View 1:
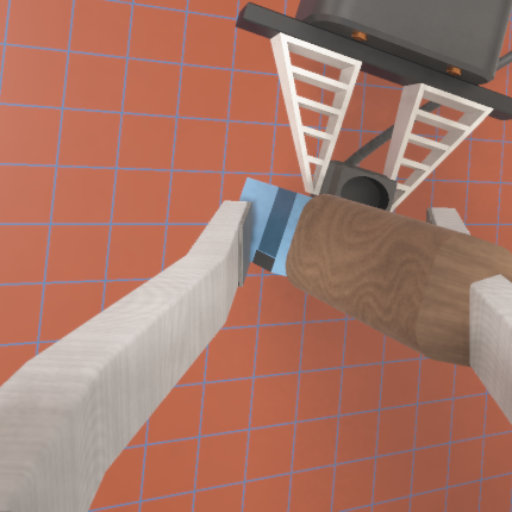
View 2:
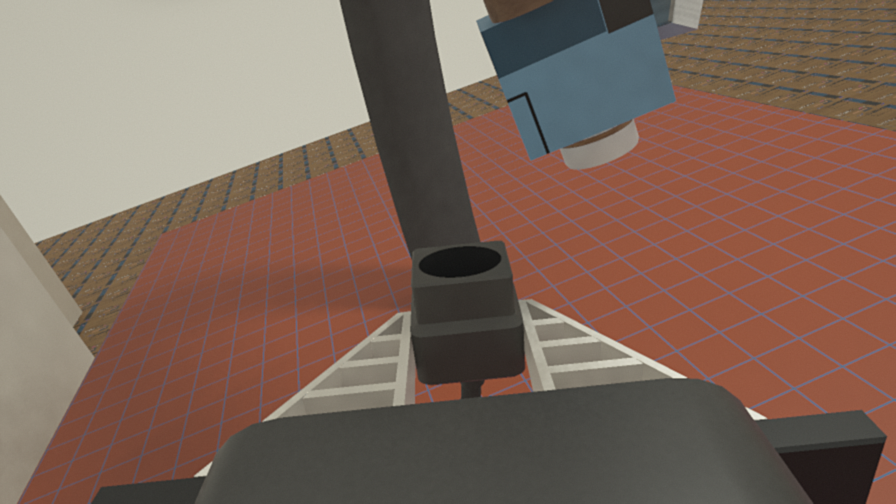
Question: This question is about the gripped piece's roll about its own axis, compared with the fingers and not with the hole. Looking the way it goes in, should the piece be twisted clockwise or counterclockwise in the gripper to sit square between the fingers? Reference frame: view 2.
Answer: It should be twisted counterclockwise in the gripper.
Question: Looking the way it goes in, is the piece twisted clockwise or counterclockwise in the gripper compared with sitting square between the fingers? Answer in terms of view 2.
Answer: It's twisted clockwise in the gripper.
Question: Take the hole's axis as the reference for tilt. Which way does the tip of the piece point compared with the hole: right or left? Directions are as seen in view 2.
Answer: Right
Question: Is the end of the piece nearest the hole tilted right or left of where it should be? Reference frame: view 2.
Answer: right
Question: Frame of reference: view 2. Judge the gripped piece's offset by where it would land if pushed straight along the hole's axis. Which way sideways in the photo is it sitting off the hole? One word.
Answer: right
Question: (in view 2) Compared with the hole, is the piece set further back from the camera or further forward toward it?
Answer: Further back
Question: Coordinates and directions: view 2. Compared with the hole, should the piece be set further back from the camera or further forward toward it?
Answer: Further forward
